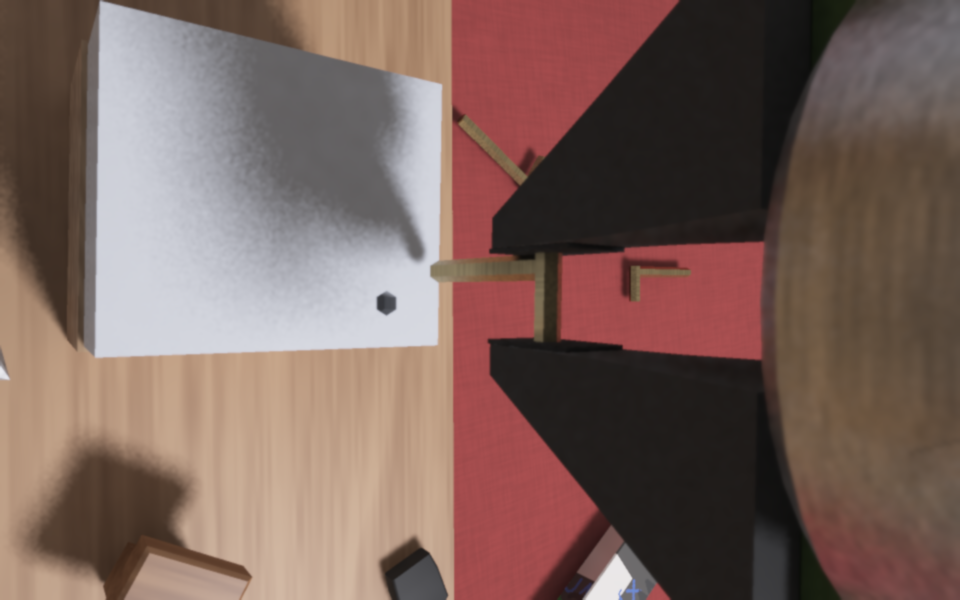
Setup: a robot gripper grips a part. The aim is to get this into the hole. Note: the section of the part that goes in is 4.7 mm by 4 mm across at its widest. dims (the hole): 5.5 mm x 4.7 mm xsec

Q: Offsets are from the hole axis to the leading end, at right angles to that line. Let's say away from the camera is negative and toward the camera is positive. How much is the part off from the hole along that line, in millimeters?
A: -9.3 mm
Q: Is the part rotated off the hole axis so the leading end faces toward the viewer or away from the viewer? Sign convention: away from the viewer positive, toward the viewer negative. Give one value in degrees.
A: 0
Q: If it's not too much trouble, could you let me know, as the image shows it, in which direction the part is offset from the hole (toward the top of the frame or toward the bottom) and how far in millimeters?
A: Toward the top of the frame, 6.7 mm
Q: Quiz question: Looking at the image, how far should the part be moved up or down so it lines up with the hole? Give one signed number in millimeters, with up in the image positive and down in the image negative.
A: -6.7 mm
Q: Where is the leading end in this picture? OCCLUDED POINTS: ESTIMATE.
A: [437, 271]
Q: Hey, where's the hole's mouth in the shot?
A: [386, 303]
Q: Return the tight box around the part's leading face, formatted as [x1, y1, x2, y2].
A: [429, 261, 445, 281]
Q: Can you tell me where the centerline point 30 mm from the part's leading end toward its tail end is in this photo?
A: [526, 267]
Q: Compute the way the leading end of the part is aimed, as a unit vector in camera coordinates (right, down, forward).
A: [-0.58, -0.02, 0.81]
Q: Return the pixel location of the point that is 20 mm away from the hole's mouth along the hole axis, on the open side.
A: [435, 305]
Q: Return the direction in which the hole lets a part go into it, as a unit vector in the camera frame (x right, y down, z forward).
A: [-0.58, -0.01, 0.81]
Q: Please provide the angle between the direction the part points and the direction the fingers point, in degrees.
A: 0°
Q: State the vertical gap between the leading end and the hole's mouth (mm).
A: 5.5 mm
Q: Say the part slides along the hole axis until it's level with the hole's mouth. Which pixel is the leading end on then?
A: [424, 272]
